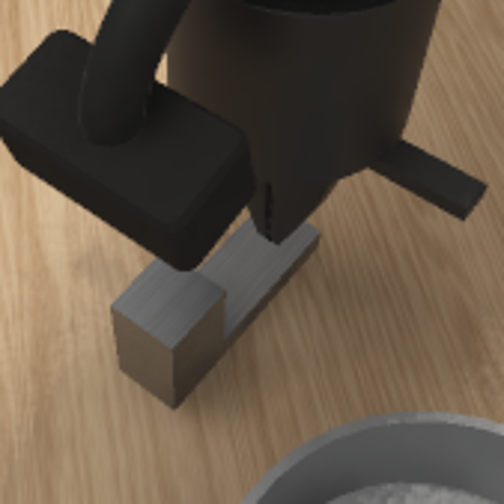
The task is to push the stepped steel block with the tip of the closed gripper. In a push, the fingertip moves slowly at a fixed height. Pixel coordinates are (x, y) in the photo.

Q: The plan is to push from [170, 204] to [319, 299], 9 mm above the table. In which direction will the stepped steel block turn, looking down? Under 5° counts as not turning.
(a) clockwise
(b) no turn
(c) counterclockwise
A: a
